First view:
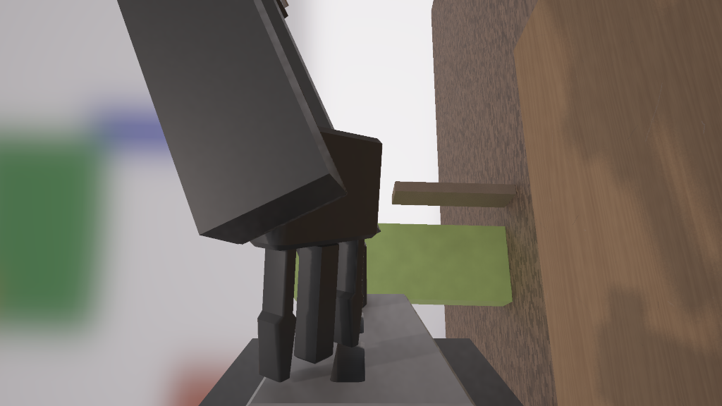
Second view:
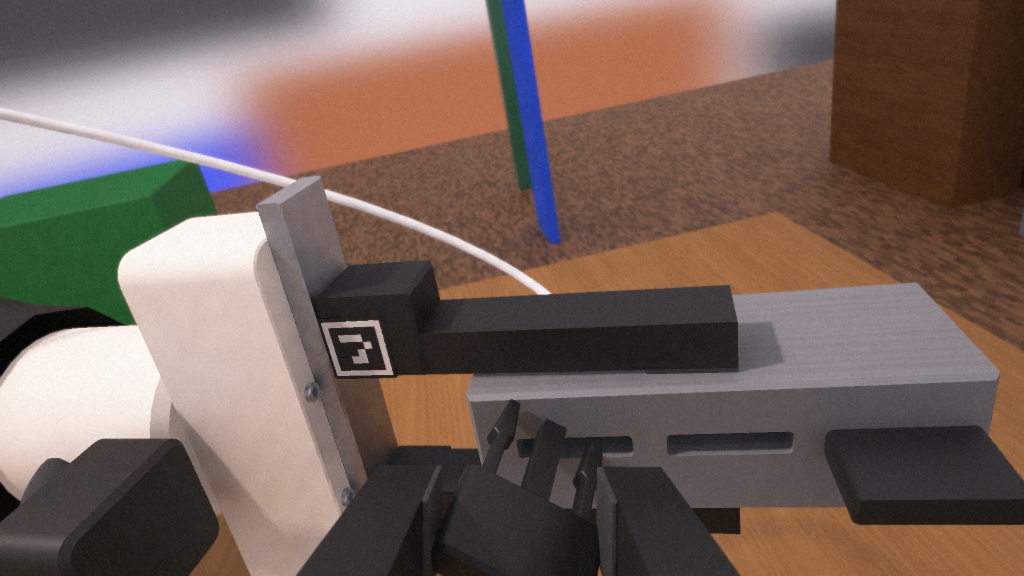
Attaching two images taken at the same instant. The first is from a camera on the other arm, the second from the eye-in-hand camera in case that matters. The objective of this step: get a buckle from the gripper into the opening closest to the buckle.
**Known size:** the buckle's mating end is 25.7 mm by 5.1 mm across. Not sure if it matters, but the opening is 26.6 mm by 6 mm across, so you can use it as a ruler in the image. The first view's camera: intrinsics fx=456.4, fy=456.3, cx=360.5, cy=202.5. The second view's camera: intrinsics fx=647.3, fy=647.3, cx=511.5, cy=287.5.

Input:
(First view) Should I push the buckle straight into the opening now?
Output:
No. Tilt the buckle's back end 3° left and 6° away from the camera, pivoting on its tip. Twist it 33° counterclockwise, as seen from its back end. Shift the buckle 7 mm right and 4 mm away from the camera. Then guide it straight in.
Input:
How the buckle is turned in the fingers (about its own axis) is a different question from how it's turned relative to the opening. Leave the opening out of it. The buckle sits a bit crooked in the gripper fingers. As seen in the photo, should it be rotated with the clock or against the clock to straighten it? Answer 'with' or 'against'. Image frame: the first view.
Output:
against
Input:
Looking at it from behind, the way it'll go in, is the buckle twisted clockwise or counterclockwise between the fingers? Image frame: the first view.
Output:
clockwise
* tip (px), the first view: x=313, y=357
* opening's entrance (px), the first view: x=349, y=358
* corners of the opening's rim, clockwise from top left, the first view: x=337, y=341, x=364, y=341, x=365, y=382, x=329, y=382
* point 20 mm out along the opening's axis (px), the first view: x=349, y=255
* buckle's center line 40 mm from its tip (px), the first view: x=325, y=141
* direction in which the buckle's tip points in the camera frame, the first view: [-0.06, 1.00, 0.05]
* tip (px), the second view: x=552, y=429
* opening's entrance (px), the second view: x=574, y=447
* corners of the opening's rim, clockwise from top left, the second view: x=515, y=439, x=632, y=435, x=634, y=456, x=519, y=459
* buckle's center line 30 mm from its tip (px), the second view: x=522, y=538
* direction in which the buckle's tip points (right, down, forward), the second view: [0.24, -0.50, 0.83]
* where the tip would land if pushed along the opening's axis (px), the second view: x=553, y=425
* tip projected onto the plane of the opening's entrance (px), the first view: x=313, y=365
